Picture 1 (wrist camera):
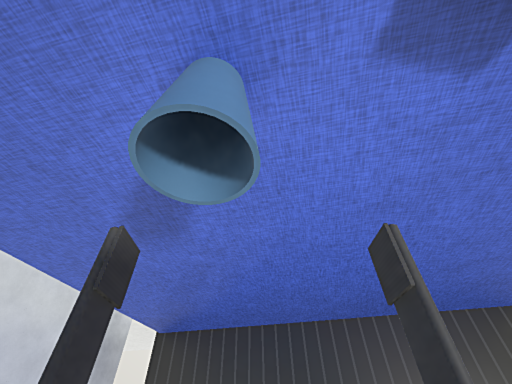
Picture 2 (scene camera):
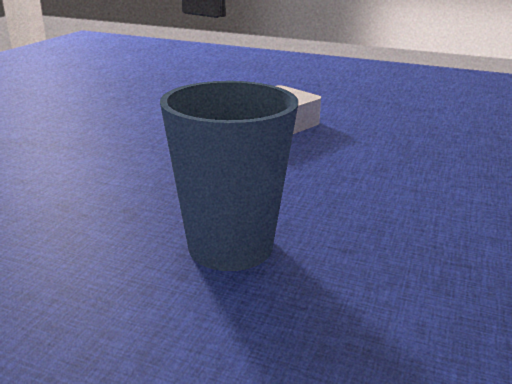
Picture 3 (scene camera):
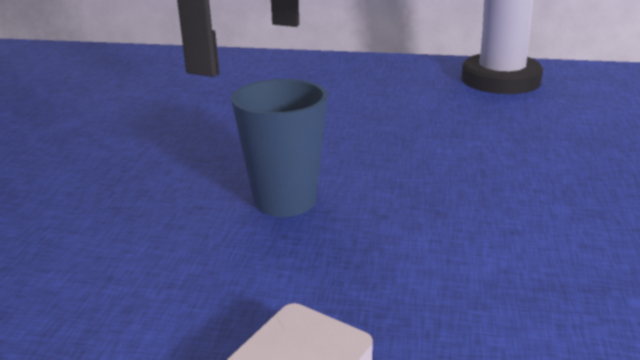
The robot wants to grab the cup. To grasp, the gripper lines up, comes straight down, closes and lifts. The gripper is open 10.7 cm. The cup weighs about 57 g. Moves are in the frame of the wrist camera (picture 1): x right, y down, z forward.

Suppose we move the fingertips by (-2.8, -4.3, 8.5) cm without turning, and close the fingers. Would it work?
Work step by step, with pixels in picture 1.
Open fingertips: (150, 163) and (286, 161)
Their height above the table: 4.4 cm
Way in: clear.
The fingers overlap it by 4.5 cm from their tips.
They meet a corner or a slope.
That's too steep for friction to hold.
Answer: No.
